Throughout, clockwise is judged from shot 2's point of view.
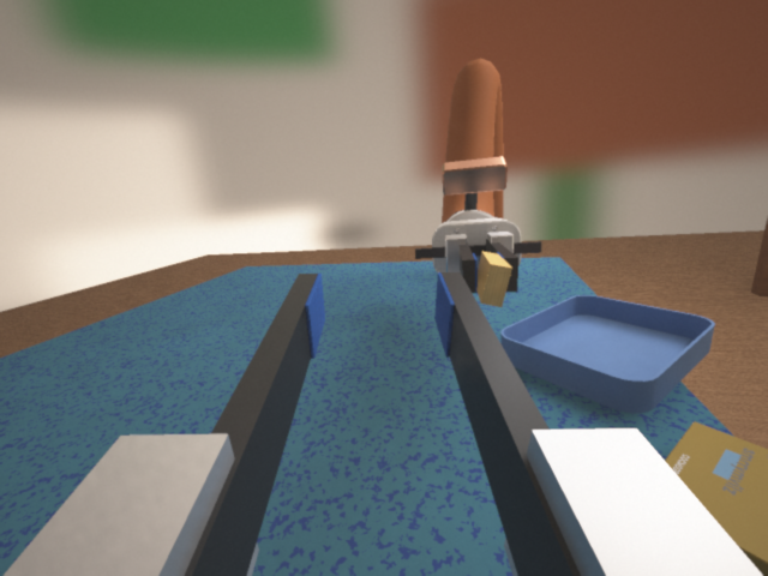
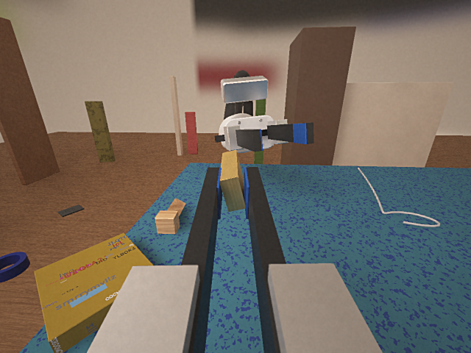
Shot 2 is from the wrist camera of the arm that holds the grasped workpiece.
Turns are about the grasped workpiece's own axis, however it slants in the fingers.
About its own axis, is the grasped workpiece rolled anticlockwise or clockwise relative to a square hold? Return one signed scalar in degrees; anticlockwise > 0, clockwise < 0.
13
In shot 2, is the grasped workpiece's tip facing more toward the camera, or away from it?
away
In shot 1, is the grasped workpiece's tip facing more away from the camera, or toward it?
toward
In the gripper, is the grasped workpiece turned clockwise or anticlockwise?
anticlockwise
